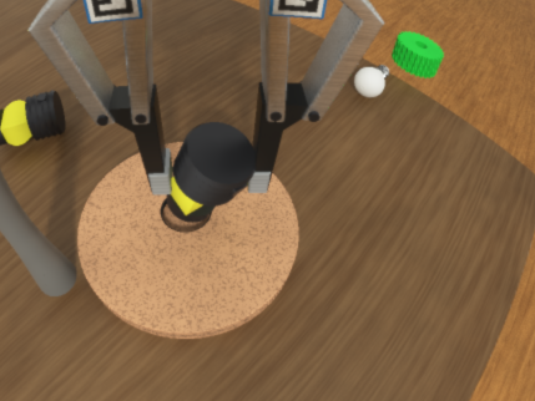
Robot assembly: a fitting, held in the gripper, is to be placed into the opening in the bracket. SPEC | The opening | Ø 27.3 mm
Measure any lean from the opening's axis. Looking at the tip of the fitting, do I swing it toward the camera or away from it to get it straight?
Toward
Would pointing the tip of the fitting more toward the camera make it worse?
No
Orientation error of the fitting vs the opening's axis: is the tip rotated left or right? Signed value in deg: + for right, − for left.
-18
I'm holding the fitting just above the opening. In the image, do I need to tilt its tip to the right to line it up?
Yes
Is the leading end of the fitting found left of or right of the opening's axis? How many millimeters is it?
Right, 2.3 mm
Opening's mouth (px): x=186, y=210
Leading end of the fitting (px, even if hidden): x=189, y=201
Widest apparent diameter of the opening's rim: 48 px
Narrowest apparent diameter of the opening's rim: 40 px
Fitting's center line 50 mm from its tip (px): x=219, y=155
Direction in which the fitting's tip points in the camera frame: [-0.29, 0.31, 0.90]
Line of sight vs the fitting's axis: 29 degrees
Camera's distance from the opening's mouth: 22.0 cm
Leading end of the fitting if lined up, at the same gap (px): x=185, y=202
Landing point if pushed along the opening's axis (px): x=189, y=208
